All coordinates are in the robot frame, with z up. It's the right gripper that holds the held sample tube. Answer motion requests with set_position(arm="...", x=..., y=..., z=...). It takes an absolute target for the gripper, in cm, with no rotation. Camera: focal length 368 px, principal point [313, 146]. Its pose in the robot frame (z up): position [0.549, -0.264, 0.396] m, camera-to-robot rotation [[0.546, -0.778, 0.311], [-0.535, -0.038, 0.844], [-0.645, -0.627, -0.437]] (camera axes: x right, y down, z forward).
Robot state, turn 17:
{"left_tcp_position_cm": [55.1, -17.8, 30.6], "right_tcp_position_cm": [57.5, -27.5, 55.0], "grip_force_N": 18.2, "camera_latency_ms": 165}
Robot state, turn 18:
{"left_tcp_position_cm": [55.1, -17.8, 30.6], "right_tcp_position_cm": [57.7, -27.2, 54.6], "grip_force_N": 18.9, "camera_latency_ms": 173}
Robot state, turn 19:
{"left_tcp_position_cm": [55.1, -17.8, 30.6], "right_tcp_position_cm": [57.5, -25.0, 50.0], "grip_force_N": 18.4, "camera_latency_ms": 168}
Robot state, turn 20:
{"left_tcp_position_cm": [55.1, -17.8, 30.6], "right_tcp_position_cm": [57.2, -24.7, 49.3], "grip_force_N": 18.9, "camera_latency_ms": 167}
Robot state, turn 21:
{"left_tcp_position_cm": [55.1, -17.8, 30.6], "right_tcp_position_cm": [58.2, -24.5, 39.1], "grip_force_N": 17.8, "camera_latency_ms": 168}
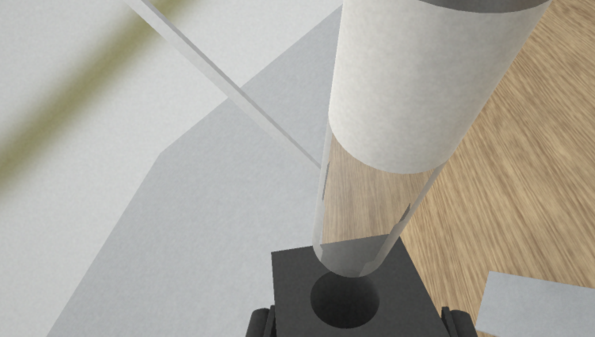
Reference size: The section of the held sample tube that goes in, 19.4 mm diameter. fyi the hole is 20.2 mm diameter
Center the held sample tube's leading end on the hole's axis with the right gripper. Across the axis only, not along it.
set_position(arm="right", x=58.2, y=-24.3, z=39.2)
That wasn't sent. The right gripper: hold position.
set_position(arm="right", x=58.2, y=-24.5, z=39.1)
